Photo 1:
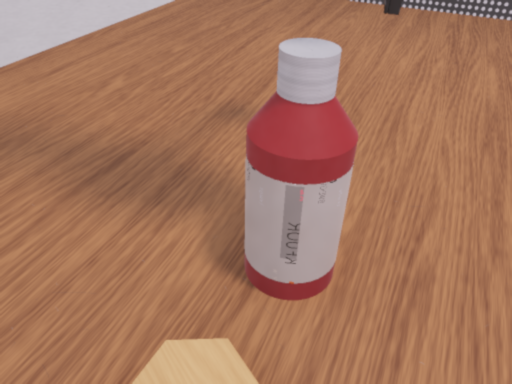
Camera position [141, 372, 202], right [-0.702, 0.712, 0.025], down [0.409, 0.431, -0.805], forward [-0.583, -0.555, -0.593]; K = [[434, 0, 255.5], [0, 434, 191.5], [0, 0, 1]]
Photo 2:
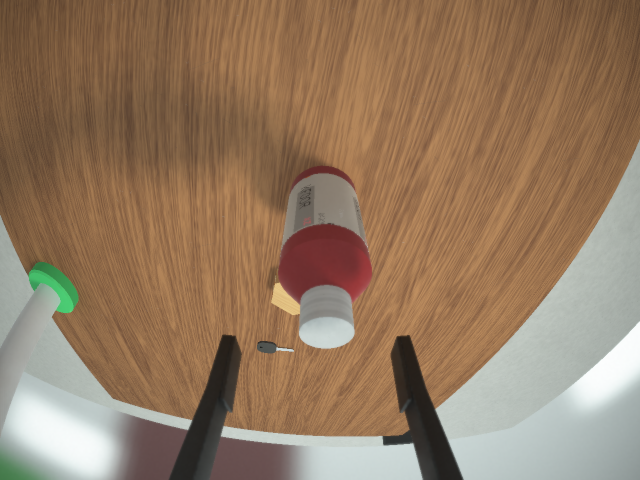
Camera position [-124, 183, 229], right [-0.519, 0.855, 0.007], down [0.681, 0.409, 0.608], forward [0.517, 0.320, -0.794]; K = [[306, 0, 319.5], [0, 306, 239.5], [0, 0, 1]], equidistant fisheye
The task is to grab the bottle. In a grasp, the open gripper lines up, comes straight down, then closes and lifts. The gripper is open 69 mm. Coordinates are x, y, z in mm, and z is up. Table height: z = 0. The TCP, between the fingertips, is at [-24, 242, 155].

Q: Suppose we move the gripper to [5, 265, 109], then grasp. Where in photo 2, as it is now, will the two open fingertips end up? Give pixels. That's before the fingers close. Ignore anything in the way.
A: [268, 316] and [377, 316]

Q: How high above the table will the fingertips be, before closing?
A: 109 mm

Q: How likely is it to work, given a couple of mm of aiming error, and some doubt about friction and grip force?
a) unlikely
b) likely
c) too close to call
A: a
